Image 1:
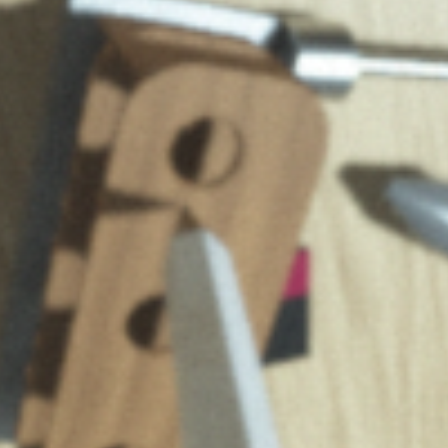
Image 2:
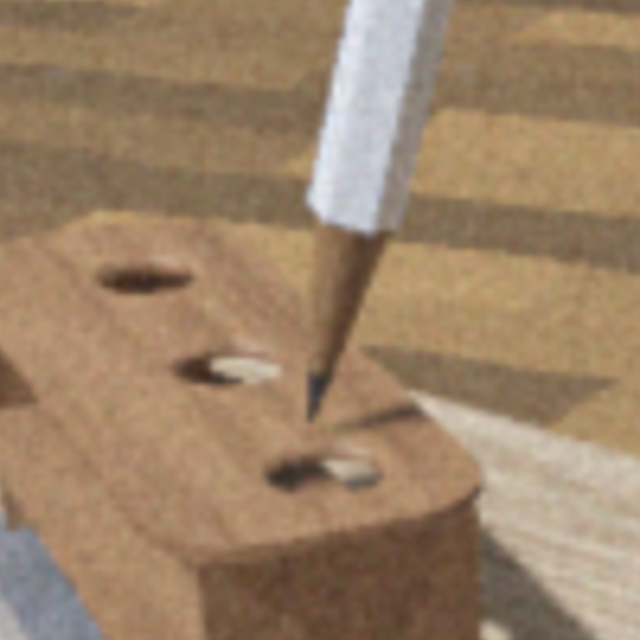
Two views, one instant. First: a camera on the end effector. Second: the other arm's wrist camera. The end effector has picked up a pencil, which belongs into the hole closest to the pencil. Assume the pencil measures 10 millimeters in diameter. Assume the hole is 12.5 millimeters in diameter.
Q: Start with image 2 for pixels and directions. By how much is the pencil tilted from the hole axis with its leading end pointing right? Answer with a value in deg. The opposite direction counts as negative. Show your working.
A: Leading end at [310, 419]
30 mm back along its center line: [368, 156]
If it were straight, that would be at [292, 150]
The difference has a component of 75.2 px right
At about 9.63 px/mm, that's 75.2 / 9.63 = 7.8 mm
Its tail end leans asin(7.8 / 30) = 15° that way, so its leading end points left
Answer: -15

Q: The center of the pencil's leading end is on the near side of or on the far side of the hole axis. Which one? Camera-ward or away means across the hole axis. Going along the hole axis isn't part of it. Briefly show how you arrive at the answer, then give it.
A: Image 2: leading end at [310, 419], hole at [327, 469]
Image 1: leading end at [185, 209], hole at [205, 153]
Let g be the gap along the axis, d the offset away from image 2's camera, and s the offset to the right in image 2
s ≈ -1.4 mm
In image 2 it looks 5.5 mm out along the axis: 0.92 g + 0.4 d = 5.5
In image 1 it looks -8.6 mm across the axis (right is positive): -0.93 d - 0.38 s = -8.6
Solving: g = 1.7 mm, d = 9.8 mm
Answer: far side
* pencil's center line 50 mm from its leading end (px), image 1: [209, 336]
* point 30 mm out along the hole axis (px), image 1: [268, 234]
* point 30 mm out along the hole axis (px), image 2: [309, 195]
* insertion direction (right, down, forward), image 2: [0.01, 0.86, 0.52]
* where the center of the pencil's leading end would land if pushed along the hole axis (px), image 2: [311, 434]
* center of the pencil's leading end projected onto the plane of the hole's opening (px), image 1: [182, 204]
